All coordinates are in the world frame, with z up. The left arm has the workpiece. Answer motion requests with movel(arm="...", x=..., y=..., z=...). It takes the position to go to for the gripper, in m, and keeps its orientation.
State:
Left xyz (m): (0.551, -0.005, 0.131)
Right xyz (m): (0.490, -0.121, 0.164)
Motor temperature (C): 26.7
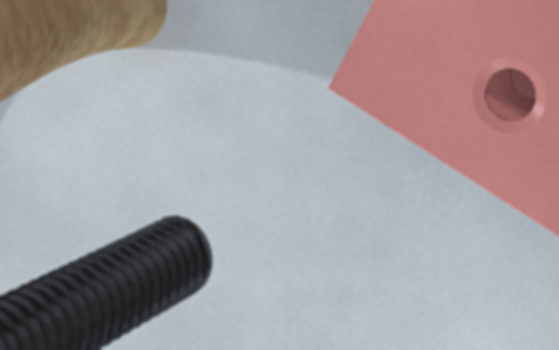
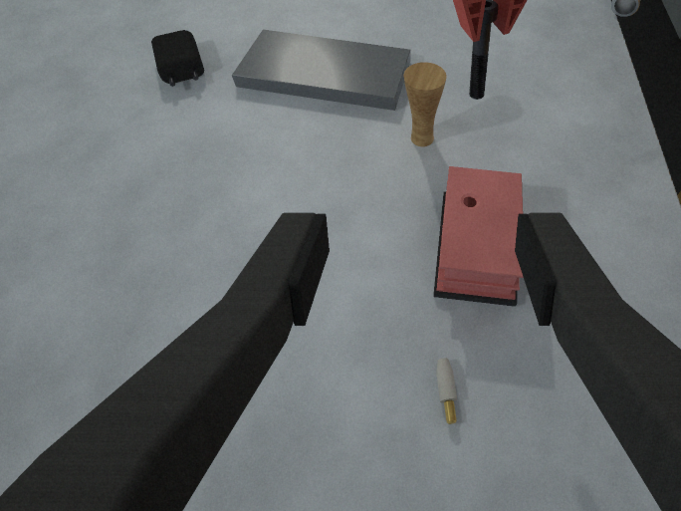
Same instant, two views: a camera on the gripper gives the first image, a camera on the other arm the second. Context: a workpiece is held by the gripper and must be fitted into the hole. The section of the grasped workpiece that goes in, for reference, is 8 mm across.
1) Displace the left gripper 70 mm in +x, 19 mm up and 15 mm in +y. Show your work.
Now at (0.551, -0.005, 0.131)
Move by (0.070, 0.015, 0.019)
x: 0.551 + 0.070 = 0.621
y: -0.005 + 0.015 = 0.010
z: 0.131 + 0.019 = 0.150
Answer: movel(arm="left", x=0.621, y=0.010, z=0.150)
